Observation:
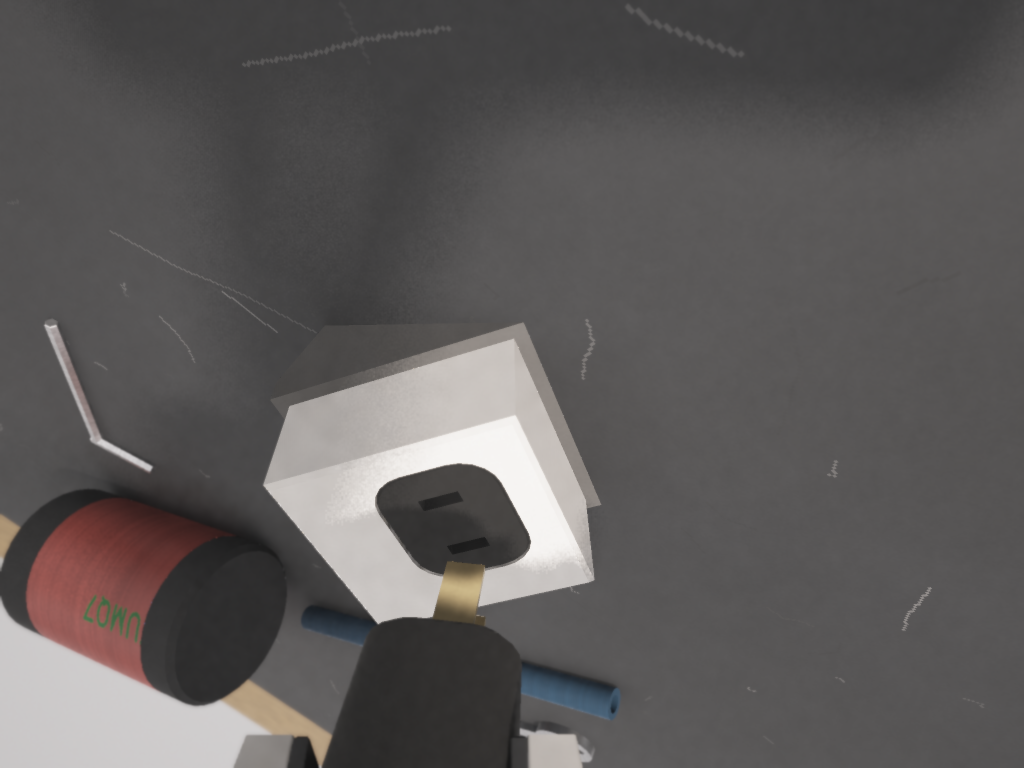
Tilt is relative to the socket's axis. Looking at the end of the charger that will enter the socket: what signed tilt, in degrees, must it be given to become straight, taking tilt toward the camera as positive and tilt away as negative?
5°
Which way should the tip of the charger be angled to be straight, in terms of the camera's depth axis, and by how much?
Toward the camera, 5°
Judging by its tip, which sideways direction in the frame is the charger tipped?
Right
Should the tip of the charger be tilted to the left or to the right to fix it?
The tip should be tilted to the left.
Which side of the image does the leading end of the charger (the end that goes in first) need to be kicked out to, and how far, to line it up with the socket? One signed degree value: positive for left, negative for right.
8°
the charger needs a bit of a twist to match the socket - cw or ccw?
ccw
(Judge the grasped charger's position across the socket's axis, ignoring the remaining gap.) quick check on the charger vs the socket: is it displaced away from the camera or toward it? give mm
away from the camera, 4.7 mm
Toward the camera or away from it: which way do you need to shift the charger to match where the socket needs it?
Toward
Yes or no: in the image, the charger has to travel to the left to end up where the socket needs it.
Yes
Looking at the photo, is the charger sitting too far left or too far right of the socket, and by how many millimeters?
Too far right, 2.8 mm
